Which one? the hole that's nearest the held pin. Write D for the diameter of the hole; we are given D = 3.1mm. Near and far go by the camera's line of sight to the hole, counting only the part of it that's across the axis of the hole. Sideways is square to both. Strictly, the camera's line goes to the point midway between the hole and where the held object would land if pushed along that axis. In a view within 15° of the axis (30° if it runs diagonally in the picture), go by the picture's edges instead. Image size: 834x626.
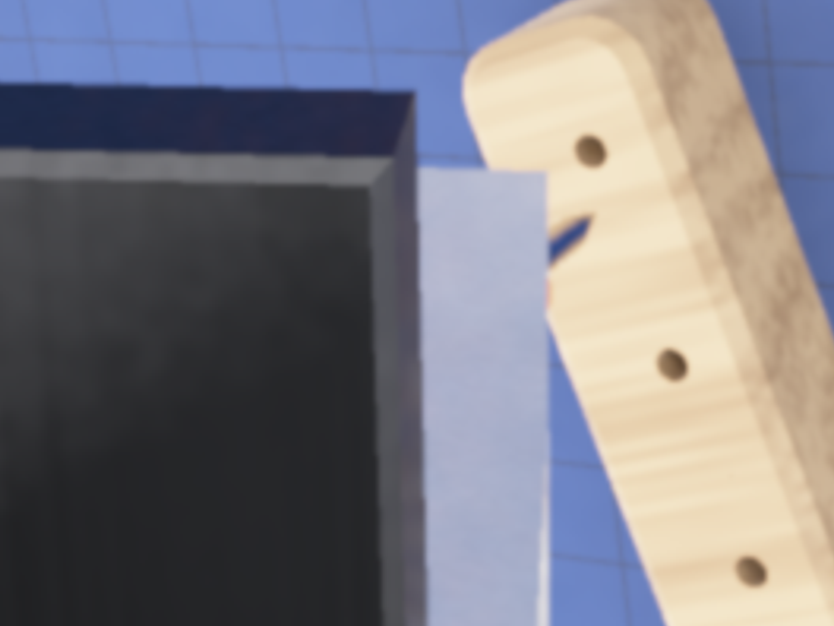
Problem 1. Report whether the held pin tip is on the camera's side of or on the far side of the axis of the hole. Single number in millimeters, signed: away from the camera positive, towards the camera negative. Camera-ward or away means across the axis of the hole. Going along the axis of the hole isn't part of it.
-3.4

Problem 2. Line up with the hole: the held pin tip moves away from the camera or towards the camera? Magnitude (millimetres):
away, 3.4 mm

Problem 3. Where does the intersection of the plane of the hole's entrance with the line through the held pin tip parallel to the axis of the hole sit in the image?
(649, 173)

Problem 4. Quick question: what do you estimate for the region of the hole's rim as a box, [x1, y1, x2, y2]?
[573, 133, 607, 169]

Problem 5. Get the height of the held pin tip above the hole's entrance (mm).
9.8 mm

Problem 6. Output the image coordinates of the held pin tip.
(594, 214)

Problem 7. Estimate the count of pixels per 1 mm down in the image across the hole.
12.3

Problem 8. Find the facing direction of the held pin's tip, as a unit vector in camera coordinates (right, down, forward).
[0.41, -0.34, 0.84]

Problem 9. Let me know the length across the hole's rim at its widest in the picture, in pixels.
38 px

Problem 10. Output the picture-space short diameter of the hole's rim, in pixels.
31 px

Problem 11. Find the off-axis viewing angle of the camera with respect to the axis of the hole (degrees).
33.6°

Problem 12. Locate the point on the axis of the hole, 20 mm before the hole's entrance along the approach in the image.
(467, 236)

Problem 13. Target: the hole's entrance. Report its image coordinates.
(590, 151)
